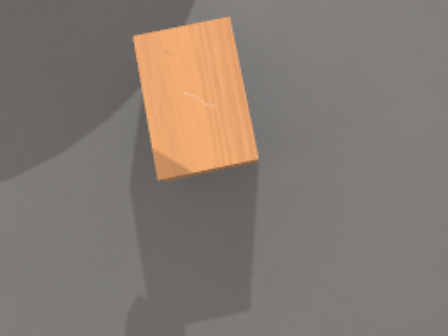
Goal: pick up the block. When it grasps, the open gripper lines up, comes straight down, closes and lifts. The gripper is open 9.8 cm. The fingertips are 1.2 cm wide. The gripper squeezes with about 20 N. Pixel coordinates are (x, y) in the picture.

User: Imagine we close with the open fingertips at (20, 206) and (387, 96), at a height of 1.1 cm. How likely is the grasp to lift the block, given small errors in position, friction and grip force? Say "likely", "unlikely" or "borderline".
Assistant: likely
